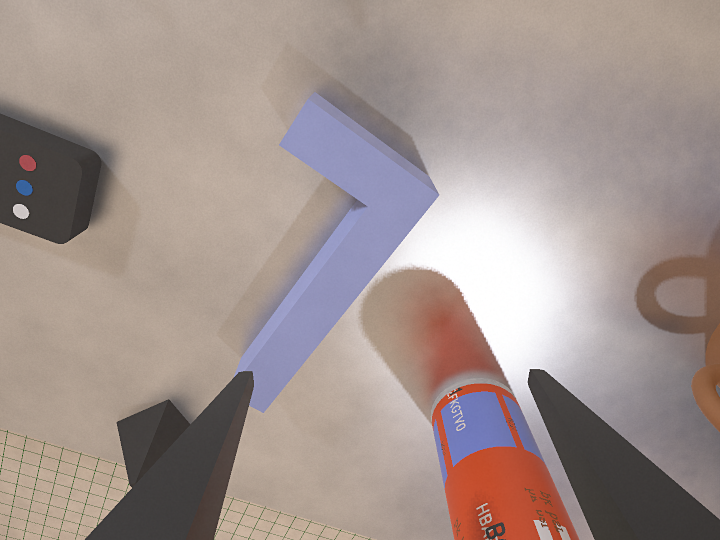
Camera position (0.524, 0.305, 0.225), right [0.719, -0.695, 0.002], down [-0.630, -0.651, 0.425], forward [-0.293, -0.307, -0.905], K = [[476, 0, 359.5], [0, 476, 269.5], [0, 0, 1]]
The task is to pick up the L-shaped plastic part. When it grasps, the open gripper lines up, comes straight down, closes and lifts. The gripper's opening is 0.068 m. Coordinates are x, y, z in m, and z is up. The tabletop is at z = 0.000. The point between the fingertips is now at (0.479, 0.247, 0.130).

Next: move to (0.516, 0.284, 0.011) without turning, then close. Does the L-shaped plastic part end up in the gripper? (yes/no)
no

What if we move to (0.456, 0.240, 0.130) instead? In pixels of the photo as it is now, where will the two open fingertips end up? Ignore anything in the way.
(216, 439) and (472, 437)

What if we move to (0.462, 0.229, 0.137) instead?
(259, 469) and (524, 467)
